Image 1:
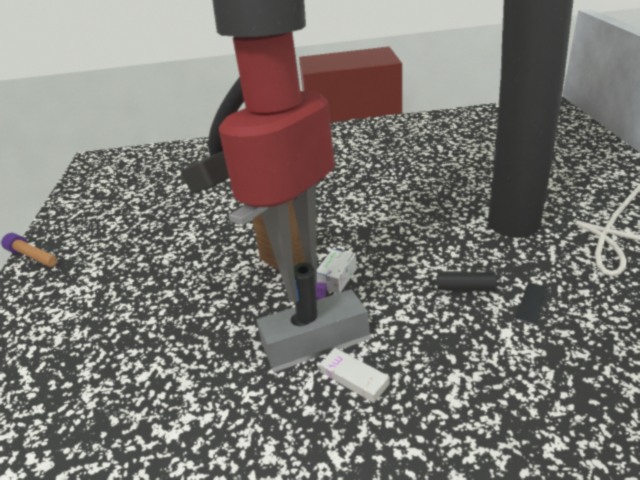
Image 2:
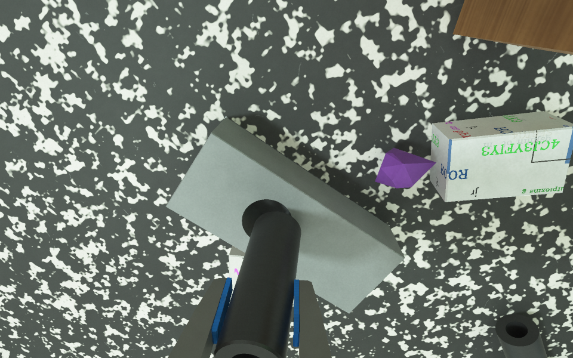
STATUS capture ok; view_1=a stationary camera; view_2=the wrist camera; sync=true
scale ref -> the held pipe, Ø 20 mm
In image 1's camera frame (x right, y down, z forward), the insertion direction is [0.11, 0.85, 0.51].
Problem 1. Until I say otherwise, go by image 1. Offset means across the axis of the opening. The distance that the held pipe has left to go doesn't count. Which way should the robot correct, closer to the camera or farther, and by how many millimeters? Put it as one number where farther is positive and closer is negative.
-1.2 mm

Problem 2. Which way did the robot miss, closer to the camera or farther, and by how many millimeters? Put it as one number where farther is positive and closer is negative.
+1.2 mm

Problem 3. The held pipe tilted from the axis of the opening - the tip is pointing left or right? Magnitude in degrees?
Left, 2.9°

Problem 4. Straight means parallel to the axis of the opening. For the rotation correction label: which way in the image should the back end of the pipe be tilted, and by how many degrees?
Left, 2.9°

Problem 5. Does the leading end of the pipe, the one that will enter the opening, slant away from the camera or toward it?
away

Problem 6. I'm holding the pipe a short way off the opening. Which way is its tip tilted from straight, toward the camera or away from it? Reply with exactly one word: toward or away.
away
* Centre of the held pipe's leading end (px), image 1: (306, 315)
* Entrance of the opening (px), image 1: (301, 318)
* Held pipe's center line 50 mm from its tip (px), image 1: (303, 276)
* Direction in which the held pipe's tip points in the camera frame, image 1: [0.04, 0.77, 0.63]
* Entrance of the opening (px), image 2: (267, 222)
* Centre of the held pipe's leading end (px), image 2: (277, 230)
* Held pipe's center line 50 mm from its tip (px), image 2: (253, 340)
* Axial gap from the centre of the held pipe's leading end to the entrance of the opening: 1.8 mm
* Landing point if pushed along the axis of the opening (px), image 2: (277, 228)
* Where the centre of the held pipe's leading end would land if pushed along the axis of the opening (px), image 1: (307, 317)

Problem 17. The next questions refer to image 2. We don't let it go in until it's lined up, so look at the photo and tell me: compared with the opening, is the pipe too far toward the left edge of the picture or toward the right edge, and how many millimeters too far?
Toward the right edge, 4.7 mm

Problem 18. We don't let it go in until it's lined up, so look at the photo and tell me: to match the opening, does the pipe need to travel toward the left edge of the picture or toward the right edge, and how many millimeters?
Toward the left edge, 4.7 mm
